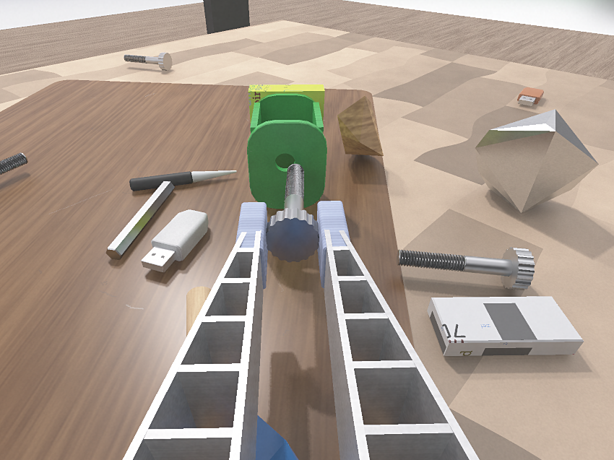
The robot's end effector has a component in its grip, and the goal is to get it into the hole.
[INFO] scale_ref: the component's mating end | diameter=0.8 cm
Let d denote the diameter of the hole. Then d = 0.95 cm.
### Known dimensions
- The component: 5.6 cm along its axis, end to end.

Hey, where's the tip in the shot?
(295, 171)
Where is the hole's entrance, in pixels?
(285, 162)
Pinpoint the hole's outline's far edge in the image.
(285, 171)
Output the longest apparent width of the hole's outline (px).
20 px
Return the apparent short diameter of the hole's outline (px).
18 px
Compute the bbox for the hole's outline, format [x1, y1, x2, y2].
[275, 153, 294, 171]
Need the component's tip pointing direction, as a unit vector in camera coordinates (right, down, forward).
[0.03, -0.57, 0.82]
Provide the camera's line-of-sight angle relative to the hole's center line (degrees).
28 degrees
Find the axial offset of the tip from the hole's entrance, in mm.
4 mm
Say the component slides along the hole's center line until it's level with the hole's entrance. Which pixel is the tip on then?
(295, 166)
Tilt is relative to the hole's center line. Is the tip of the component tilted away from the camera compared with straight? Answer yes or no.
yes
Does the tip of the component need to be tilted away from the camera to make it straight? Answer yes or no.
no
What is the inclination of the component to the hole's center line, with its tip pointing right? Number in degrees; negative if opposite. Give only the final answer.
+2
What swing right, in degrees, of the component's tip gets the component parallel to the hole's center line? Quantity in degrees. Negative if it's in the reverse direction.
-2
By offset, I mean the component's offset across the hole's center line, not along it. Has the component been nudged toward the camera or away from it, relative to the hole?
Away from it
